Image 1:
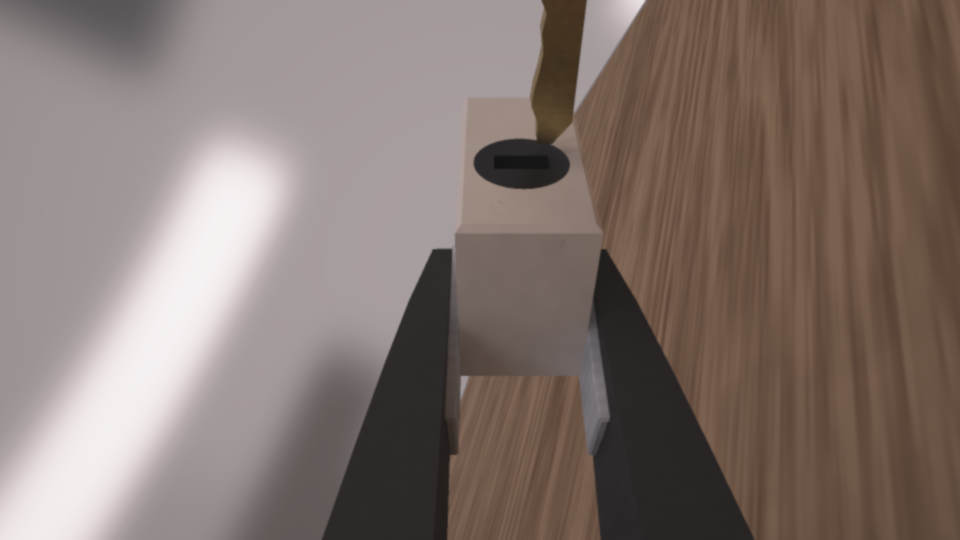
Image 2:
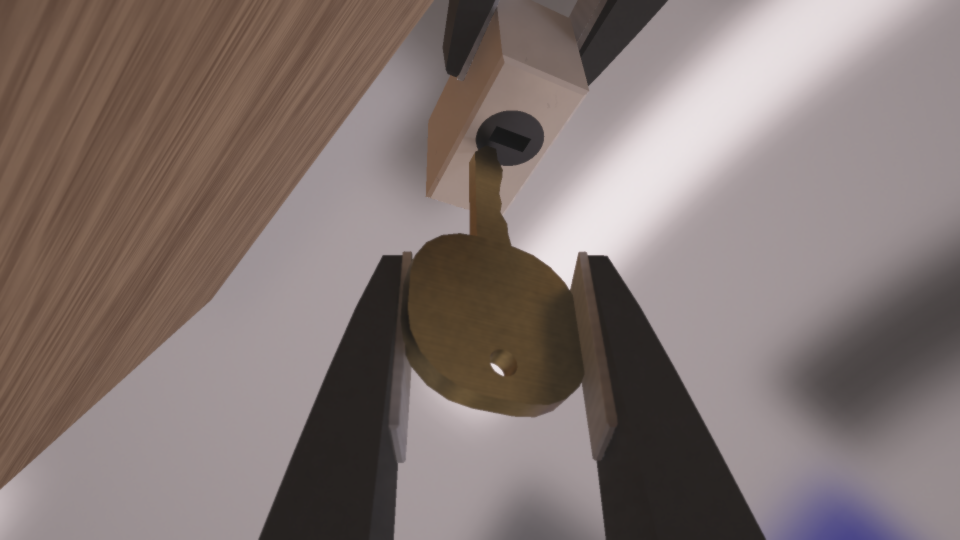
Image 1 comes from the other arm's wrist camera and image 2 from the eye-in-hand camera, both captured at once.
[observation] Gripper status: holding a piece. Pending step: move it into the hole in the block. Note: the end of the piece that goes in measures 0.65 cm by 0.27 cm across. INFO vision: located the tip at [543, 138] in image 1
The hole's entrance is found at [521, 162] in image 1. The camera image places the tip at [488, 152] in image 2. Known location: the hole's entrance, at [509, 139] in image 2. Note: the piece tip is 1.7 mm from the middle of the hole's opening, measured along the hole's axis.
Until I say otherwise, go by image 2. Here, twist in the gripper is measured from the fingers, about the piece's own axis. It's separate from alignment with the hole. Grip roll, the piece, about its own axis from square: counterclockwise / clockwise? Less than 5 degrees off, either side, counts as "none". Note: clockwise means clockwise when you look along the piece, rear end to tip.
Clockwise

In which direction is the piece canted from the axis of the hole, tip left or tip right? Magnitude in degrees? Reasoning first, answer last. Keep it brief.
Tip at [488, 152]
50 mm back along its center line: [498, 401]
If it were straight, that would be at [504, 402]
The difference has a component of 5.7 px left
At about 7.8 px/mm, that's 5.7 / 7.8 = 0.7 mm
Its rear end leans asin(0.7 / 50) = 1° that way, so its tip points right
Final answer: 1 degree right

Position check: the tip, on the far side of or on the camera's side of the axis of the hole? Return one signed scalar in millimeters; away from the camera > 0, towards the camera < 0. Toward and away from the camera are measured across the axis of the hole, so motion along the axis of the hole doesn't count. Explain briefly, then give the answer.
Image 2: tip at [488, 152], hole at [509, 139]
Image 1: tip at [543, 138], hole at [521, 162]
Let g be the gap along the axis, d the offset away from image 2's camera, and s the offset to the right in image 2
s ≈ -4.2 mm
In image 2 it looks 1.9 mm out along the axis: 0.62 g + 0.79 d + 0.02 s = 1.9
In image 1 it looks 3.2 mm out along the axis: 0.86 g + 0.42 d - 0.29 s = 3.2
Solving: g = 1.7 mm, d = 1.1 mm
Final answer: 1.1

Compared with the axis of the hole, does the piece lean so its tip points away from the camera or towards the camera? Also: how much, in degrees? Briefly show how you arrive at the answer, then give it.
If it were straight, the piece would be seen about 39° from end-on
It's seen about 39° from end-on
Its rear end leans 39 - 39 = 0°
Final answer: 0 degrees
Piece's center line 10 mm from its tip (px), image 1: [550, 64]
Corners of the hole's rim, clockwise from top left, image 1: [493, 155], [547, 155], [550, 169], [494, 169]
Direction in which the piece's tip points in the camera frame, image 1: [-0.02, 0.75, 0.66]
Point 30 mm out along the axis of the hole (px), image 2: [523, 264]
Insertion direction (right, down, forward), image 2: [-0.04, -0.77, 0.64]
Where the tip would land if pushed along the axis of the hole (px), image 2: [487, 146]
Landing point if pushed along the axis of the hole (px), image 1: [542, 150]
